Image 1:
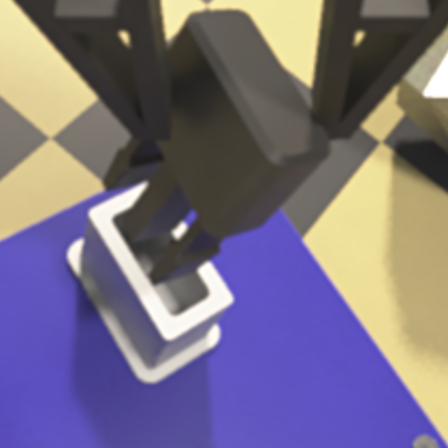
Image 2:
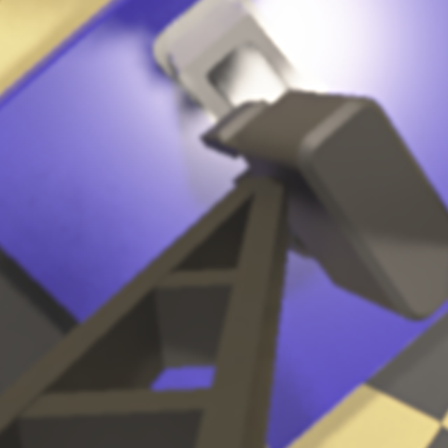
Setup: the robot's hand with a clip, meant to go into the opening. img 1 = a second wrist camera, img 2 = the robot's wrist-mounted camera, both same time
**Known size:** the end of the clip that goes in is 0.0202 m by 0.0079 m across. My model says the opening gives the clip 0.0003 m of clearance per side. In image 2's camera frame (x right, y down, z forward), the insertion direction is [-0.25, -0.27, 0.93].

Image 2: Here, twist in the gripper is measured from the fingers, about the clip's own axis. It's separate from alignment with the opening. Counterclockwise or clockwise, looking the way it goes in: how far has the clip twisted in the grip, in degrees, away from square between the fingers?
counterclockwise, 32.5 degrees

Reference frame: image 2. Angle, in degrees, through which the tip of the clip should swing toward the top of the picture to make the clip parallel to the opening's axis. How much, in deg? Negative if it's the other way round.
9.2

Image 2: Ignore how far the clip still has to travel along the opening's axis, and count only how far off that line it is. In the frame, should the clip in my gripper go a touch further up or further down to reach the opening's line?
up

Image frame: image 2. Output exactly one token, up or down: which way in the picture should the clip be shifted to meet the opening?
up

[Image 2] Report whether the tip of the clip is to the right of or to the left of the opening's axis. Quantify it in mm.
5 mm left

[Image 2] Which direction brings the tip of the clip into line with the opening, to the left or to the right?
right

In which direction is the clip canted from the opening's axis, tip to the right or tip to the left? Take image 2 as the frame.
left

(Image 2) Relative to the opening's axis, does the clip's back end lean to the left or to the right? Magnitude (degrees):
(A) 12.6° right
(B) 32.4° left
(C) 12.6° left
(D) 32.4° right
A

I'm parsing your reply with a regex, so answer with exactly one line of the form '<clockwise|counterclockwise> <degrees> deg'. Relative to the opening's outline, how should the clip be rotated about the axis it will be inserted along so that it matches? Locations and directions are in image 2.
counterclockwise 6.1 deg

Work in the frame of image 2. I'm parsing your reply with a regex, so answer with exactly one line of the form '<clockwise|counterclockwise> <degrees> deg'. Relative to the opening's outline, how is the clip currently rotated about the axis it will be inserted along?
clockwise 6.1 deg
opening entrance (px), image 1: (160, 255)
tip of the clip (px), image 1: (147, 226)
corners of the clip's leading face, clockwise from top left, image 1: (100, 181), (143, 171), (196, 272), (152, 287)
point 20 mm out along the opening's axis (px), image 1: (183, 205)
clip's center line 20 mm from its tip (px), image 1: (205, 150)
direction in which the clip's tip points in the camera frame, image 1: [-0.46, 0.61, 0.64]
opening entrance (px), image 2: (270, 109)
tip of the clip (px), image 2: (261, 173)
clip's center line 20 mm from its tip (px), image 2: (328, 192)
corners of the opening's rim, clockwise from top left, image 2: (201, 75), (247, 36), (336, 141), (292, 178)
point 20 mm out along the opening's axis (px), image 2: (299, 146)
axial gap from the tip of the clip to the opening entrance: 18 mm
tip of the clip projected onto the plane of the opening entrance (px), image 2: (238, 135)
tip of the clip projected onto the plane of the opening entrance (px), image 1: (129, 272)
